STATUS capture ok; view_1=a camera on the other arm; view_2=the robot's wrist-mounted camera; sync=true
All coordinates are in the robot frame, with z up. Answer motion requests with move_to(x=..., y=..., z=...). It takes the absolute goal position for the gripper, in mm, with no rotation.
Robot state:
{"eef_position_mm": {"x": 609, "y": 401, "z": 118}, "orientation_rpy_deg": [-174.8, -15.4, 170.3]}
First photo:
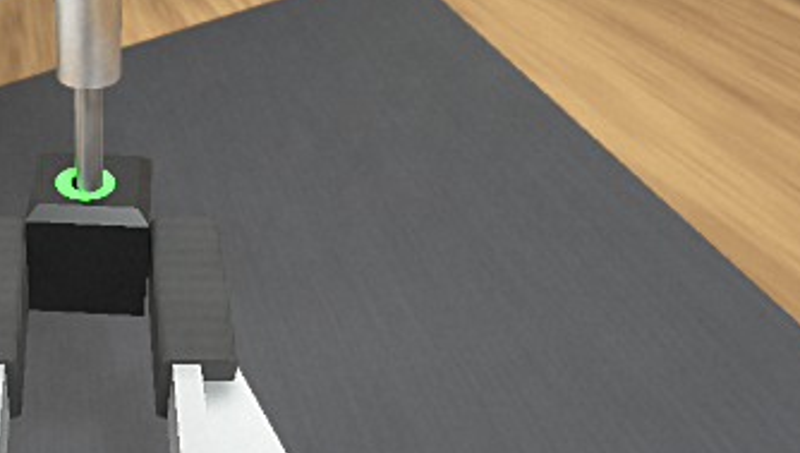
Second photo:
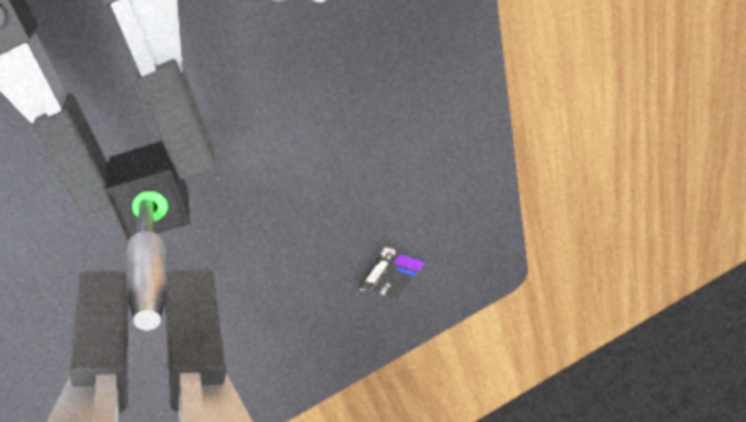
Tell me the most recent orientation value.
[-174.8, -15.4, 170.3]
